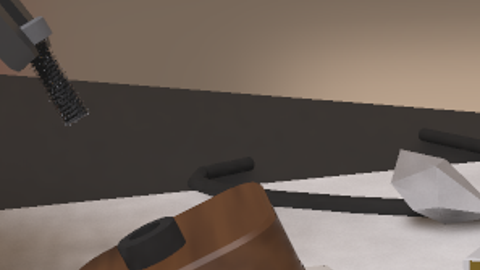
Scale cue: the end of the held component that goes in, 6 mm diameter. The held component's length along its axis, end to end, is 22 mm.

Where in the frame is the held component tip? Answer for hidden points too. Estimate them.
(77, 119)
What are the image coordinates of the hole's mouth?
(144, 231)
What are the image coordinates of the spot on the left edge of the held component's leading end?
(65, 127)
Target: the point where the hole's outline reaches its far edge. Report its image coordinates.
(143, 228)
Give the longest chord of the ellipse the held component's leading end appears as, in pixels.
29
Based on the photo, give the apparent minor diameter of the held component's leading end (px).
2
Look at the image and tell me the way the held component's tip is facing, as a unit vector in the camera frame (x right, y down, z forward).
[0.49, 0.84, 0.23]
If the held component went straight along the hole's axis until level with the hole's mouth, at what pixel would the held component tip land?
(139, 235)
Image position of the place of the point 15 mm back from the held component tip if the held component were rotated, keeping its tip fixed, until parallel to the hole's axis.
(42, 53)
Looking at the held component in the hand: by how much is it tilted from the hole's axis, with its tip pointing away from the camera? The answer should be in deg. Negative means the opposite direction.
-1
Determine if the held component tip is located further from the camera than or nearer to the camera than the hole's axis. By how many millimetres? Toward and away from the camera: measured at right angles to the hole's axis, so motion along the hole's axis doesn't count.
1.6 mm nearer
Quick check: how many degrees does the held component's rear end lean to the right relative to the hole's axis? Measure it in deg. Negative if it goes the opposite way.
-3
